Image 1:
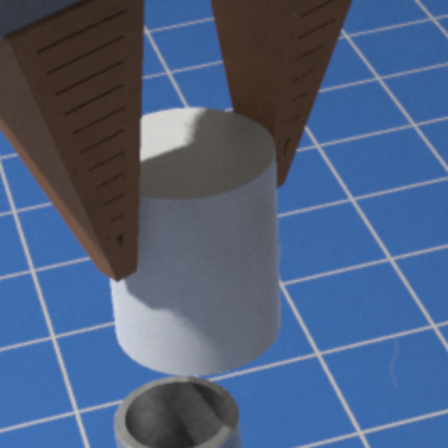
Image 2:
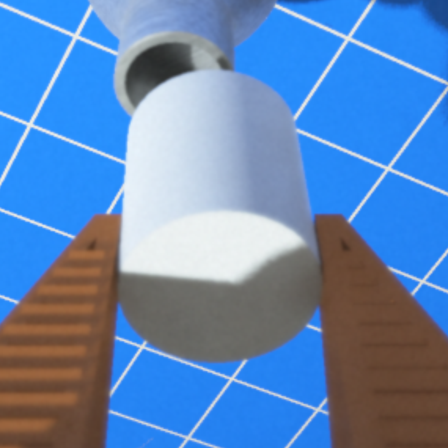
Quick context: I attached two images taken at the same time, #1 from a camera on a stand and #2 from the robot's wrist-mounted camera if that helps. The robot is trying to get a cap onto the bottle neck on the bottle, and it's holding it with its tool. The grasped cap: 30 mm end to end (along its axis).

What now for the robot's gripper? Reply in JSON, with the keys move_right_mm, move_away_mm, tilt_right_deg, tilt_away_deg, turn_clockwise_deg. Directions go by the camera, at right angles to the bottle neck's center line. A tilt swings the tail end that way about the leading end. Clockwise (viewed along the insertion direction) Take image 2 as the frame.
{"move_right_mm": -6.2, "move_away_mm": 0.1, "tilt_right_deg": -2, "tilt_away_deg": 0, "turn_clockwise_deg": 0}
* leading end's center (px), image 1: [198, 325]
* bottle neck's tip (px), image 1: [176, 415]
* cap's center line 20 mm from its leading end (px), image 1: [190, 213]
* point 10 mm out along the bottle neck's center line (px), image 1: [169, 365]
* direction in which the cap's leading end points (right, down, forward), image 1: [0.05, 0.80, 0.60]
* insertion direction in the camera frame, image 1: [0.07, 0.78, 0.62]
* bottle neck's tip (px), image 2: [174, 84]
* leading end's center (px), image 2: [212, 139]
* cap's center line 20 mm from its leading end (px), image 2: [217, 233]
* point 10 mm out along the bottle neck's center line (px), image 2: [172, 121]
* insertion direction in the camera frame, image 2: [0.00, -0.48, 0.88]
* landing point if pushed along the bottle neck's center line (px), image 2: [213, 85]
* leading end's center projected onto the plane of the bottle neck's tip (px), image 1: [206, 396]
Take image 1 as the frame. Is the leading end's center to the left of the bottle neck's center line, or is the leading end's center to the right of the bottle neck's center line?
right
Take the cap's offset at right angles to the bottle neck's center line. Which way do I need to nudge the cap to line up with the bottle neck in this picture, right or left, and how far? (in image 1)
Left, 5 mm
